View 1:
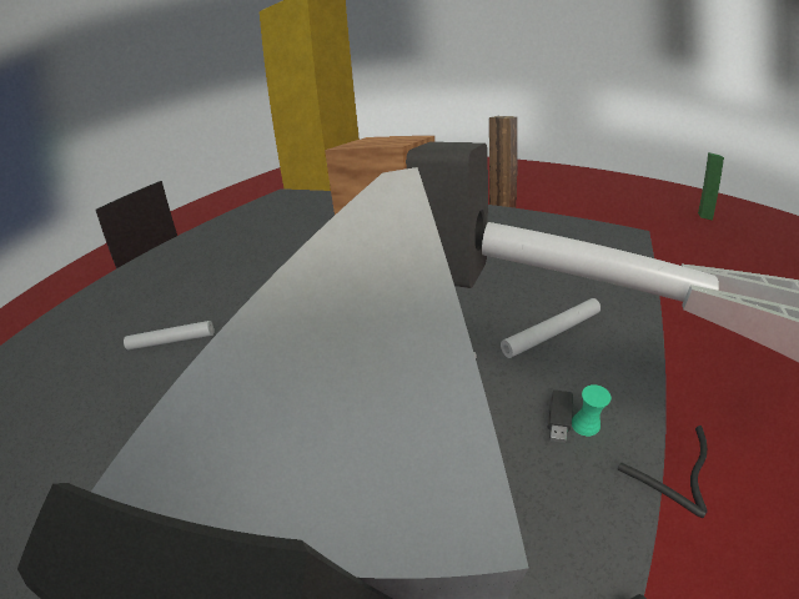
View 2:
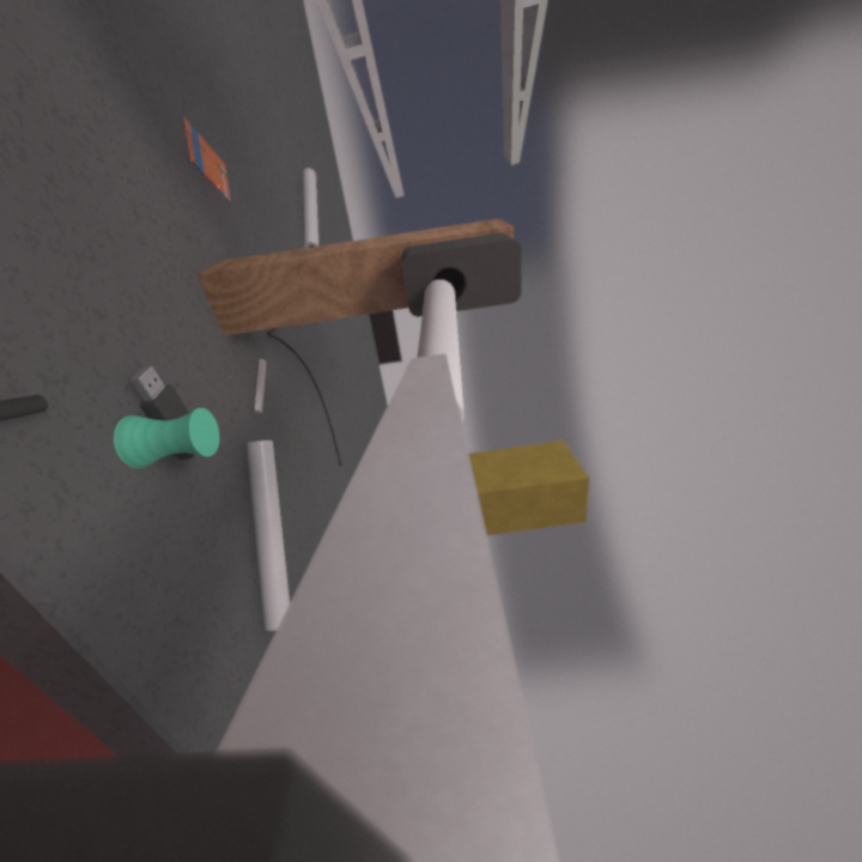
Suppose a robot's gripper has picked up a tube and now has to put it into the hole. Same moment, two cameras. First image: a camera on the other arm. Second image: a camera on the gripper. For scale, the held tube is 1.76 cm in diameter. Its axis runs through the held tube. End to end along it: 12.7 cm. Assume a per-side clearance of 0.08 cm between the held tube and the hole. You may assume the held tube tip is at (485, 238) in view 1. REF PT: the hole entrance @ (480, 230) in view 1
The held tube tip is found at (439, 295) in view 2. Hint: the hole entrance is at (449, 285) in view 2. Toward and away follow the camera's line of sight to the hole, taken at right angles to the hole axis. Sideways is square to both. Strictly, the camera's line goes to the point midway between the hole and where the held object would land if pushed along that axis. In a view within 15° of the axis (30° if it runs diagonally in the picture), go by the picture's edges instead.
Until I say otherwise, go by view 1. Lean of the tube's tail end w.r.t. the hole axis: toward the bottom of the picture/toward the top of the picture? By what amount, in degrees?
Down, 4 degrees
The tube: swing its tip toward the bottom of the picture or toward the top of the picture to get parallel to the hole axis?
Down
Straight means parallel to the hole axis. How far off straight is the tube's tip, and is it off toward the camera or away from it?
3°, toward the camera
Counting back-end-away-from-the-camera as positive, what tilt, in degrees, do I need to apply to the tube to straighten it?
-3 degrees
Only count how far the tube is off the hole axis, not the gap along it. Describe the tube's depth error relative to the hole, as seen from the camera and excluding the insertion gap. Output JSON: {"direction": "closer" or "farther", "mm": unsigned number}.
{"direction": "farther", "mm": 6}
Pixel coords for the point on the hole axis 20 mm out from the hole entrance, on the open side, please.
(519, 234)
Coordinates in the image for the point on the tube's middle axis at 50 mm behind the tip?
(579, 258)
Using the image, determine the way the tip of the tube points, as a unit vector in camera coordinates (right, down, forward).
[-0.92, -0.22, 0.32]
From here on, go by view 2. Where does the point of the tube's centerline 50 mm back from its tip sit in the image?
(438, 327)
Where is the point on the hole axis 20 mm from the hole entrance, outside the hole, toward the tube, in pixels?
(452, 294)
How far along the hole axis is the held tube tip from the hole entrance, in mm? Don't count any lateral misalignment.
2 mm
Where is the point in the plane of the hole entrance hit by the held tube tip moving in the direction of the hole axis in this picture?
(439, 294)
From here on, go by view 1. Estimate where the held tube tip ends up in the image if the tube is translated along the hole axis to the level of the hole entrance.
(482, 238)
